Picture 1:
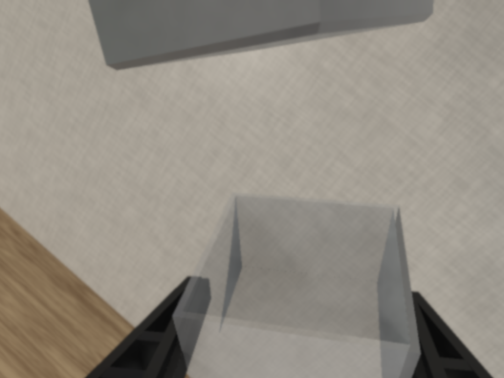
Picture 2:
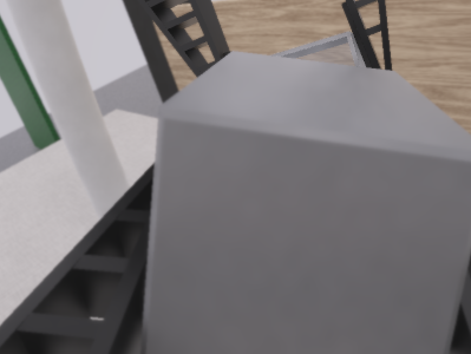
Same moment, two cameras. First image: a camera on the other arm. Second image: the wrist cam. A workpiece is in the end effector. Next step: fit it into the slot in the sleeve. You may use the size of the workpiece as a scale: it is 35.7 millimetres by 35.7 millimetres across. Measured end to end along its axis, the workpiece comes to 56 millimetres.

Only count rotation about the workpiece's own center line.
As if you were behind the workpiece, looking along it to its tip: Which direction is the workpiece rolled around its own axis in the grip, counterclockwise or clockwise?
clockwise
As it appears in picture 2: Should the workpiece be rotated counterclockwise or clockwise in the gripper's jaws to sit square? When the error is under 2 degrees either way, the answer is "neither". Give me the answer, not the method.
counterclockwise
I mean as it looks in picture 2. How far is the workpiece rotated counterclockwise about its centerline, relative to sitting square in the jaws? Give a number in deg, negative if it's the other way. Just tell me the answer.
-5
